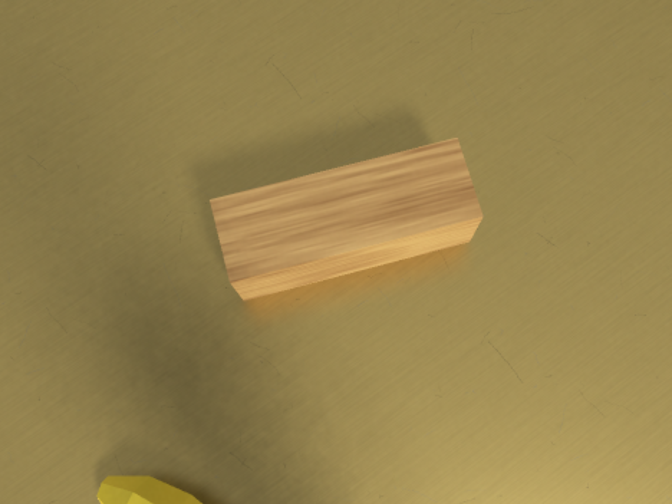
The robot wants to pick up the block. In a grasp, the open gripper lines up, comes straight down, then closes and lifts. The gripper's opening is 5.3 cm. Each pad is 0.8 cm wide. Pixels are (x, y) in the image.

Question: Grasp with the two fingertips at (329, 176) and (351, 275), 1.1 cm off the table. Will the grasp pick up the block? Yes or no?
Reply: Yes
